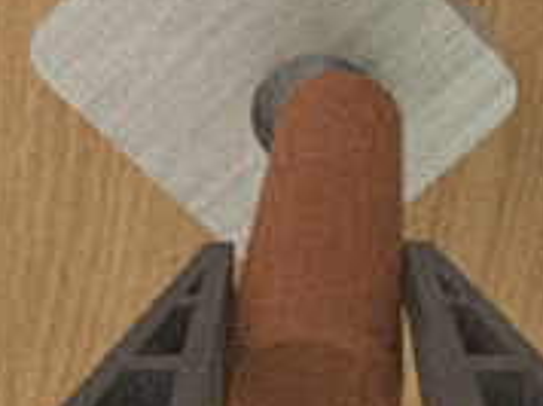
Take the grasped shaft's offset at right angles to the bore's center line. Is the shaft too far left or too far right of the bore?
right
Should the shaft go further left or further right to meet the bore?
left
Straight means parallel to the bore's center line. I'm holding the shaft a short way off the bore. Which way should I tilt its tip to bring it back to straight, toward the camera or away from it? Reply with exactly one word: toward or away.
away
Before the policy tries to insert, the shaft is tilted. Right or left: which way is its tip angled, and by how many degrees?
Right, 3 degrees
